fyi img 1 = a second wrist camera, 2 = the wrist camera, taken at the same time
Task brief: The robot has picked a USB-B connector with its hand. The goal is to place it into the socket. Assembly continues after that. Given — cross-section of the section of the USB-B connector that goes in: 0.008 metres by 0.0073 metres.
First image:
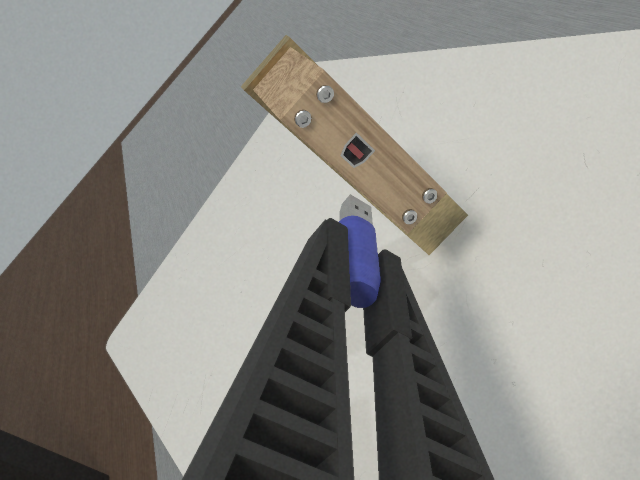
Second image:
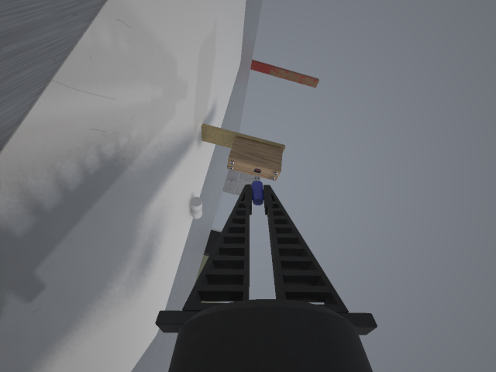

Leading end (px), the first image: [353, 208]
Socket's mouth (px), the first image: [356, 151]
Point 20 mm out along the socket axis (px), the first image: [378, 171]
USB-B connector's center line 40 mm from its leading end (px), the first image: [358, 294]
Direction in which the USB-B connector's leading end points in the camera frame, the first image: [0.01, -0.60, 0.80]
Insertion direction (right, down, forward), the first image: [-0.29, -0.43, 0.85]
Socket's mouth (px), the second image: [257, 170]
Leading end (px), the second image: [256, 178]
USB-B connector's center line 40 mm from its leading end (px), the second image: [258, 201]
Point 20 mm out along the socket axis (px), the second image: [255, 183]
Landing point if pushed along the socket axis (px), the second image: [259, 163]
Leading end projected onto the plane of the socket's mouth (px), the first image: [331, 182]
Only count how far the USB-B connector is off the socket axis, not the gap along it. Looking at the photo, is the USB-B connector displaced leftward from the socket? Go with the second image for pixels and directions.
No
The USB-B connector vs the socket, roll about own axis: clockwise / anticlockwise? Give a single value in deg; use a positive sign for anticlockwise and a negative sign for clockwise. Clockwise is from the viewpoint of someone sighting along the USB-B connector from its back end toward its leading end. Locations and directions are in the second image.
+12
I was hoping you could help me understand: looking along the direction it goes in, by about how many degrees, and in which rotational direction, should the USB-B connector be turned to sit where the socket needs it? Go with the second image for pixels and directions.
12° clockwise
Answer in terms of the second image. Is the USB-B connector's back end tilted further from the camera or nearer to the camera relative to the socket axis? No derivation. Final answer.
Nearer
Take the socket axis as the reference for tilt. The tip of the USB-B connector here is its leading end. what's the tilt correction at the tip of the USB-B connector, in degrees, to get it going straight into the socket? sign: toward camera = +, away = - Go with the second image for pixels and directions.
+19°
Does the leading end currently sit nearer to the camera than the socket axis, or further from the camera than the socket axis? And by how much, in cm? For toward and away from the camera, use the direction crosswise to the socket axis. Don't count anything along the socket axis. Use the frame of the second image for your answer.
Nearer, 1.3 cm
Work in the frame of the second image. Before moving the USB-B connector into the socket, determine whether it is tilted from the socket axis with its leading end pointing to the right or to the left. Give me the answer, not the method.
Left
